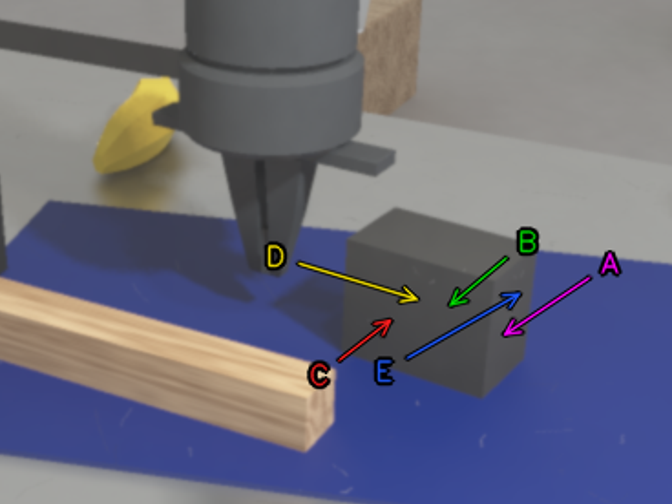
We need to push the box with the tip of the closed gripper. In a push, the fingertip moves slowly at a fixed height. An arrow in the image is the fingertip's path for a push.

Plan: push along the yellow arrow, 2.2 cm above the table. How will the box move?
It slides along with almost no turn.
